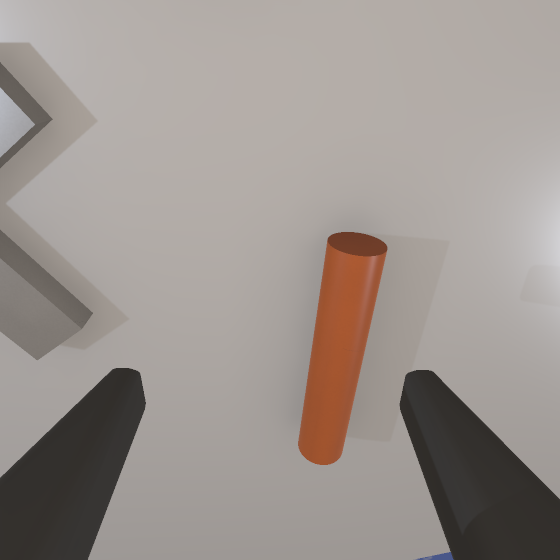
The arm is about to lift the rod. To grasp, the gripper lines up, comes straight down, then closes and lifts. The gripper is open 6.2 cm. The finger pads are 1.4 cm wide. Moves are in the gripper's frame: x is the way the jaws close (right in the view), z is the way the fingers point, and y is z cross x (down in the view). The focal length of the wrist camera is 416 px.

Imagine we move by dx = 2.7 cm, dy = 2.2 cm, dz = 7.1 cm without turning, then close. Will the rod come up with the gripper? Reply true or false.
true

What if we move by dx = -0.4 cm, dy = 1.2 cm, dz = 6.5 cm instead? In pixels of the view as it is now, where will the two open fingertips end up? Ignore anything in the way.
[184, 293] and [344, 295]

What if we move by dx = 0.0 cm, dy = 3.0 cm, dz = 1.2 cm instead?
[169, 435] and [375, 436]

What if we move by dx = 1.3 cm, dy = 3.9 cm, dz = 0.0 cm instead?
[208, 491] and [426, 492]
